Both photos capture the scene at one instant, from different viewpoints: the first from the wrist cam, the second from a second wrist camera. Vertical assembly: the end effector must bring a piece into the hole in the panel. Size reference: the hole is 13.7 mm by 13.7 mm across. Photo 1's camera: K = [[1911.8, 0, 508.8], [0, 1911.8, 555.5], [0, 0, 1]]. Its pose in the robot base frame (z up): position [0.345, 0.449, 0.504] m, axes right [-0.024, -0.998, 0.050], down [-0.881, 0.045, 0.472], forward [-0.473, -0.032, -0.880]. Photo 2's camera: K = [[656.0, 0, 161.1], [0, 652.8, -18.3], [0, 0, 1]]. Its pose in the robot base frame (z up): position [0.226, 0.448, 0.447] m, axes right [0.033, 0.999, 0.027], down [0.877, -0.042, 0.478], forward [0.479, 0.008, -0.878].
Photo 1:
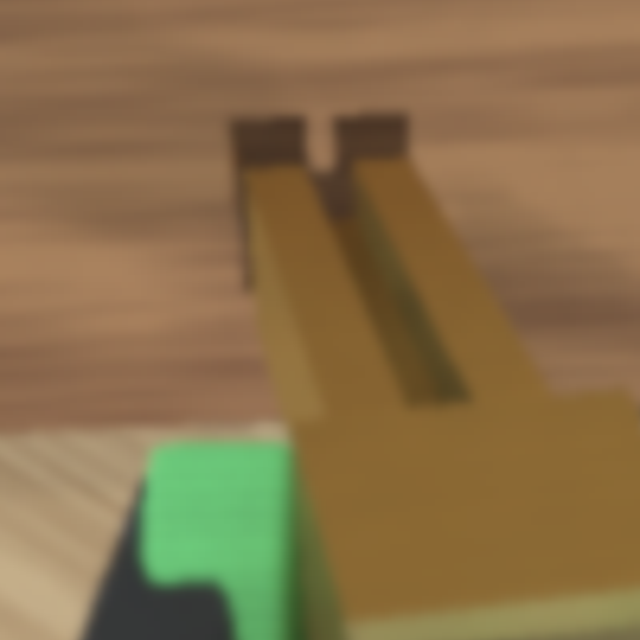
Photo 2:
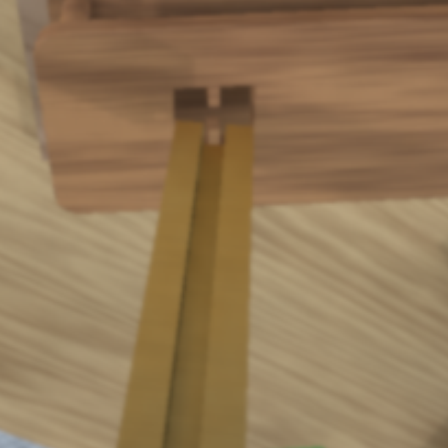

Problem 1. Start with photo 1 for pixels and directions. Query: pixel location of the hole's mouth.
x=324, y=202
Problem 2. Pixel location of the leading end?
x=332, y=242
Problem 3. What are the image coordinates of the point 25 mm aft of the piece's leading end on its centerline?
x=386, y=371
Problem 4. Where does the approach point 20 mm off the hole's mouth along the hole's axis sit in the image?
x=314, y=294
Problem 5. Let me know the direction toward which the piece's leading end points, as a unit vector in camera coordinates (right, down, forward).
[-0.21, -0.46, 0.86]
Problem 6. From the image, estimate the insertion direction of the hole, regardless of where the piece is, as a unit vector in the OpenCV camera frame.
[-0.05, -0.47, 0.88]
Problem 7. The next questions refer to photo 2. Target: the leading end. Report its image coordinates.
x=214, y=151
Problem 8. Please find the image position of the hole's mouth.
x=214, y=118
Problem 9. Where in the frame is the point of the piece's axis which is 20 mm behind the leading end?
x=203, y=256
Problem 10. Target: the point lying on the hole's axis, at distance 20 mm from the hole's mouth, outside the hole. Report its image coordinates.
x=227, y=210
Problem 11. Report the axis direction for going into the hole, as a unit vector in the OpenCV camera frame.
[-0.03, -0.48, 0.88]
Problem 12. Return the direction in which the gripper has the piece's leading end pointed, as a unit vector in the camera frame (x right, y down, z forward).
[0.14, -0.47, 0.87]
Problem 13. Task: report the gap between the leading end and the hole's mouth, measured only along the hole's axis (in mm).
8
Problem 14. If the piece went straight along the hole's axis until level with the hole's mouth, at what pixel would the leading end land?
x=209, y=117
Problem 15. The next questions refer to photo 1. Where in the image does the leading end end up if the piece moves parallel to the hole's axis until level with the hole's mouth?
x=335, y=207
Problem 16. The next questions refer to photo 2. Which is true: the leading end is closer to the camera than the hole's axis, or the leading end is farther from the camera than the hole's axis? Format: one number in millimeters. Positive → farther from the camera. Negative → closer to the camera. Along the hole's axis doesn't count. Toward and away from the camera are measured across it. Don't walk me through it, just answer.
0
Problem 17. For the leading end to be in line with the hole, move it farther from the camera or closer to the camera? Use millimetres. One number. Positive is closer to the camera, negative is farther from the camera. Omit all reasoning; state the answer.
0
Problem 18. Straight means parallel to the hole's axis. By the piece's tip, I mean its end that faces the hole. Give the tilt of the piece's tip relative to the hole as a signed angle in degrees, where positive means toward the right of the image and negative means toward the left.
+9°
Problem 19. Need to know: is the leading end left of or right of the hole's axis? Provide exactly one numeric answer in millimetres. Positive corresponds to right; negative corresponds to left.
-1
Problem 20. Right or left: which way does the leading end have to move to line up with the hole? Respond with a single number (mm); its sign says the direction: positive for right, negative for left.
1
